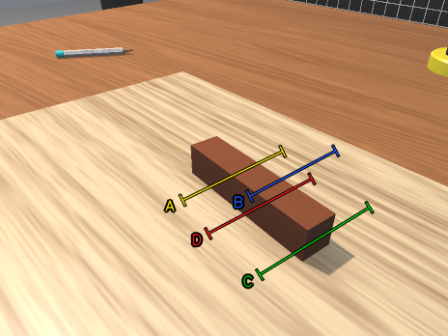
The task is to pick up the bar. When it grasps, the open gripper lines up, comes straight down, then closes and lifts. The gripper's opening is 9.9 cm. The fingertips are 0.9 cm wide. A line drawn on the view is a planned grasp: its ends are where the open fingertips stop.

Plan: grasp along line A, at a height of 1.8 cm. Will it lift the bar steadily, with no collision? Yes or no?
Yes
